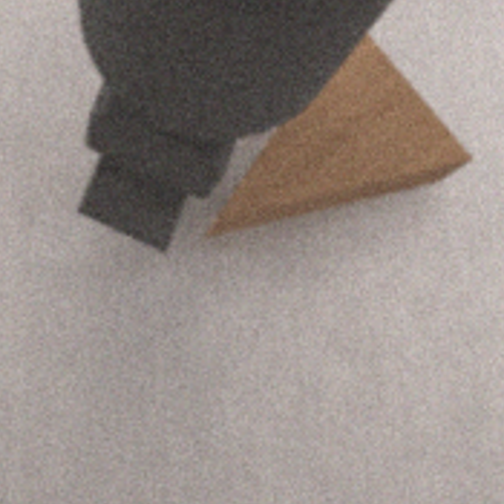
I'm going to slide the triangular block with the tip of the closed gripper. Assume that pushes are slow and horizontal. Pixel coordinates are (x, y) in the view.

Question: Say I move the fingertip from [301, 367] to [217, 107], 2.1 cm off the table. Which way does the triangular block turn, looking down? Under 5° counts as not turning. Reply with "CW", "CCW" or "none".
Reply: CW

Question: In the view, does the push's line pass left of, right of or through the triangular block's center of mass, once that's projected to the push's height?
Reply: Left of it

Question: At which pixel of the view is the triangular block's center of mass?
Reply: [336, 141]

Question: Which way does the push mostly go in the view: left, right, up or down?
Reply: up
